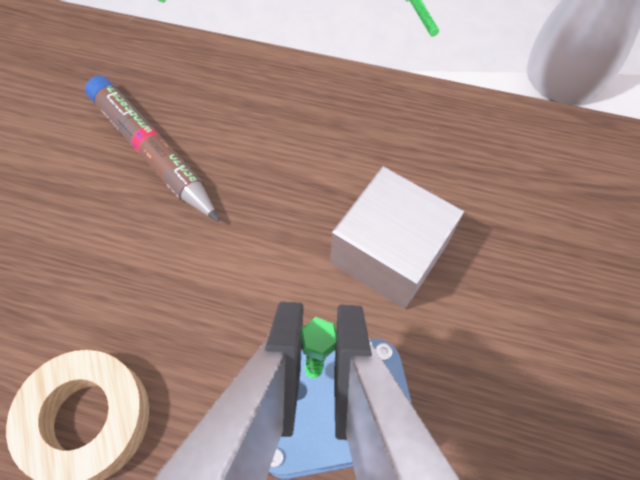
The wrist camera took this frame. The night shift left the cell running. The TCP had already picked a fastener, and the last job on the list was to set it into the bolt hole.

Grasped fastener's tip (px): (313, 369)
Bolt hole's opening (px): (297, 390)
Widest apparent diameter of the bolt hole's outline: 20 px
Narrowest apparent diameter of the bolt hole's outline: 20 px
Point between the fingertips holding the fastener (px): (318, 340)
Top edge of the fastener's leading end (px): (313, 360)
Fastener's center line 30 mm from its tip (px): (317, 344)
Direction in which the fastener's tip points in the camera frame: [-0.05, 0.45, 0.89]
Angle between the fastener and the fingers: 38.0°

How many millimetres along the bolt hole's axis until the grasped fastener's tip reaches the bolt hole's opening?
Unclear when looking along the axis: about 7 to 26 mm. A side view would help.
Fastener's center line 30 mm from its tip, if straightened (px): (313, 344)
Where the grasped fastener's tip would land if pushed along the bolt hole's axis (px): (313, 376)

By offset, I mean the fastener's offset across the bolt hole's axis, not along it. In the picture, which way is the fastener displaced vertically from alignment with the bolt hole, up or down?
Up

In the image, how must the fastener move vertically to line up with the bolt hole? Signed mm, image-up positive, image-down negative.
-4.7 mm

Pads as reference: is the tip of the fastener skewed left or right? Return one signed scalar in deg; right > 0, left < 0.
-1.9

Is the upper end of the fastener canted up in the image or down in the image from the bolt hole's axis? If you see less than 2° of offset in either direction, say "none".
none
